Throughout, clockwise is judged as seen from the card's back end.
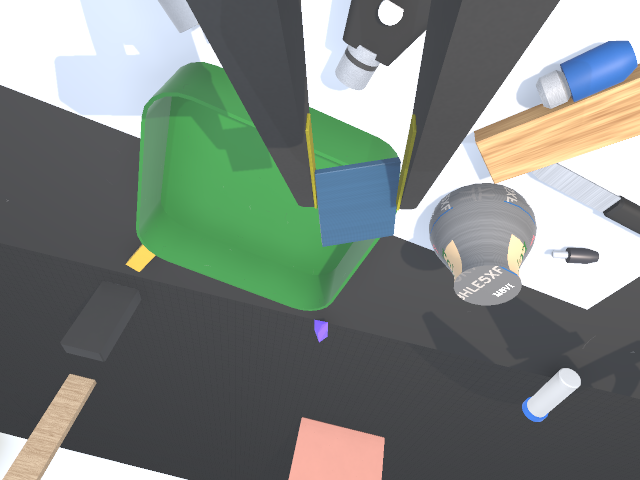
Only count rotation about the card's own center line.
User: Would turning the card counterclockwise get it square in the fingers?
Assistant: no
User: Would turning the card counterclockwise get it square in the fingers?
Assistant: no
